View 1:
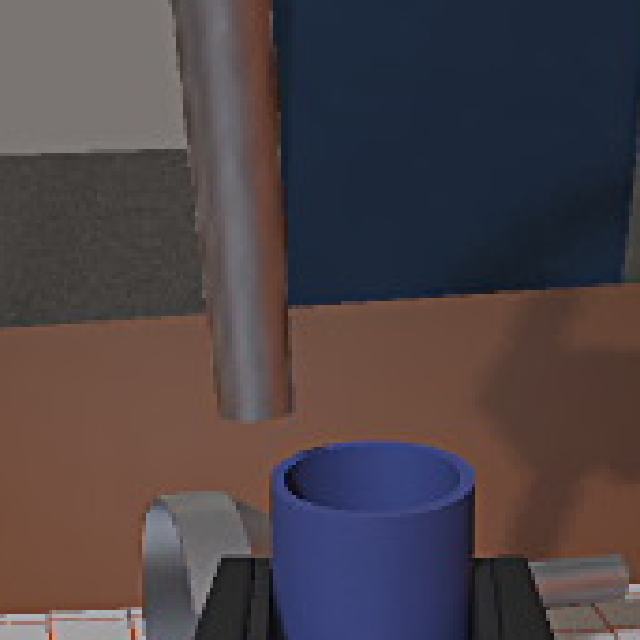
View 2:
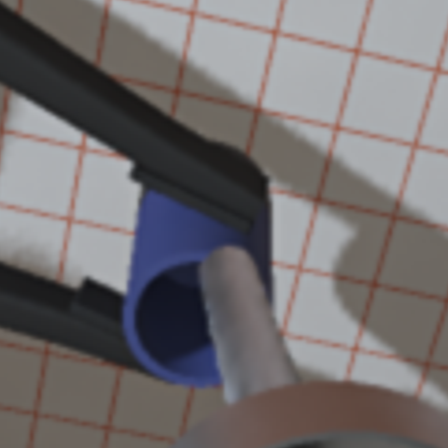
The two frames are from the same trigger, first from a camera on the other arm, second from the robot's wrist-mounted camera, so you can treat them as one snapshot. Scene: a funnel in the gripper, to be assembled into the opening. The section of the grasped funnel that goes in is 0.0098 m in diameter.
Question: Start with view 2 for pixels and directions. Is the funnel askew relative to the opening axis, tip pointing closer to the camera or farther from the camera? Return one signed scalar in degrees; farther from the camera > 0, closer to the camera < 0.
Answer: 0

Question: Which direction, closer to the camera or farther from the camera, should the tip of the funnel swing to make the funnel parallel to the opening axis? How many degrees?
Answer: 0 degrees

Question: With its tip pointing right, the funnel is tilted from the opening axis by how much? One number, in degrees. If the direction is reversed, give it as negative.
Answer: -8

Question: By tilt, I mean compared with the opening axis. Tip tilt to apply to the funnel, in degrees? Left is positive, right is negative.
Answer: -8°

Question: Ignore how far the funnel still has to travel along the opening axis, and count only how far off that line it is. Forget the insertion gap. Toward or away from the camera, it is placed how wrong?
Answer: Too much toward the camera

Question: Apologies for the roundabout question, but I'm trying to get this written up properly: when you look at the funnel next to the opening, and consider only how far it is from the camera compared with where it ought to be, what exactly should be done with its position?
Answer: Move it farther from the camera
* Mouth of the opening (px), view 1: (372, 477)
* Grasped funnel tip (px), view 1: (256, 413)
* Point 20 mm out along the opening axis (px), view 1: (370, 292)
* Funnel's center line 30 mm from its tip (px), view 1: (230, 112)
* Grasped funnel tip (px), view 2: (227, 273)
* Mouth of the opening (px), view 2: (198, 321)
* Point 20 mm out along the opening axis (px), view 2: (195, 387)
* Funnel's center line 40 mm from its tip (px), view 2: (271, 417)
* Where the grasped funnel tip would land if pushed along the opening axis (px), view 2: (228, 250)
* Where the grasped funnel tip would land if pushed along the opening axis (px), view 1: (259, 480)

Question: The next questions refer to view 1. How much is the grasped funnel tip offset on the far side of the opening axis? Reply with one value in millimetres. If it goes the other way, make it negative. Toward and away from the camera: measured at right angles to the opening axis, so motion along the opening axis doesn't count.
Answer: -0.2
